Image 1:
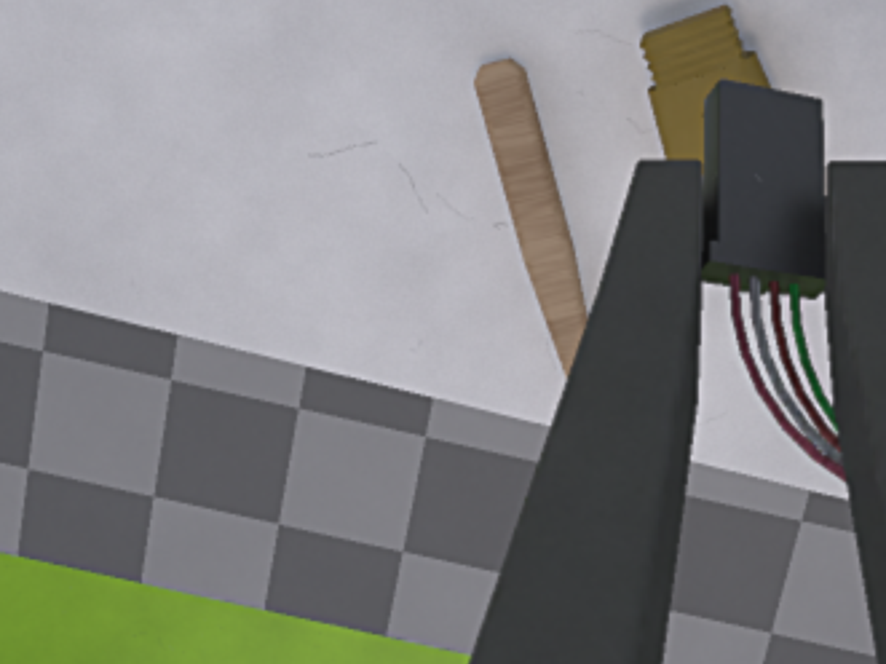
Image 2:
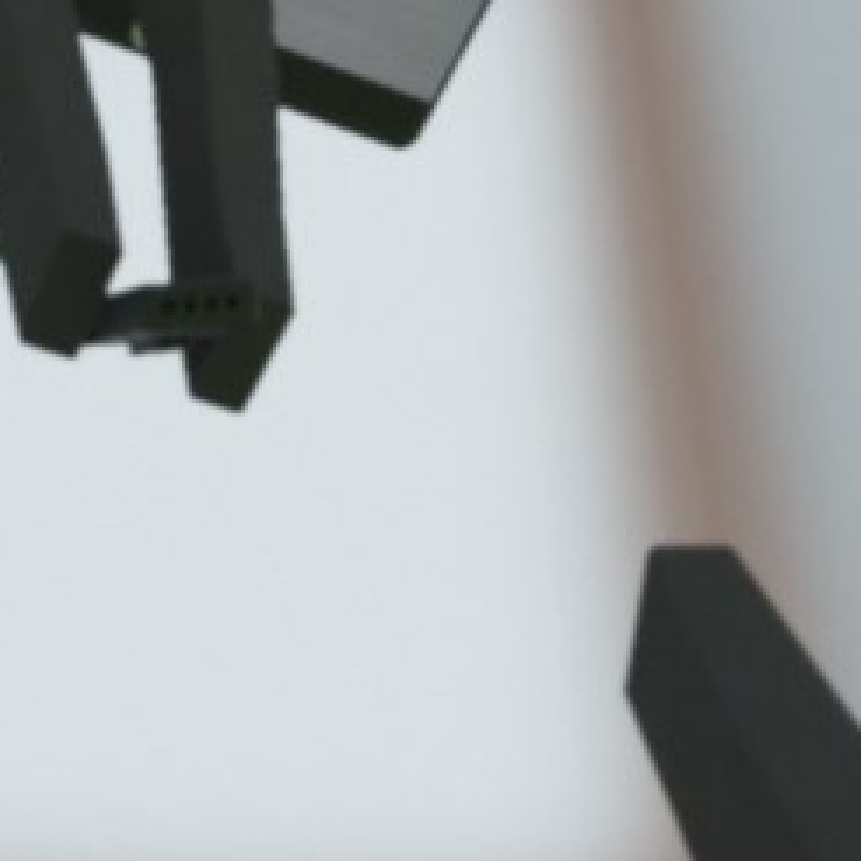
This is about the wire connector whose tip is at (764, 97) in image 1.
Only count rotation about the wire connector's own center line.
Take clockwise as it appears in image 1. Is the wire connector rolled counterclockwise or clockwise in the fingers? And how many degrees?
21.0° clockwise
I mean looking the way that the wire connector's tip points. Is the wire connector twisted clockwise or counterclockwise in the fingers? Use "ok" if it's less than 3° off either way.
clockwise
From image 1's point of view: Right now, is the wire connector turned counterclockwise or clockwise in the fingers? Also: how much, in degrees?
21.0° clockwise
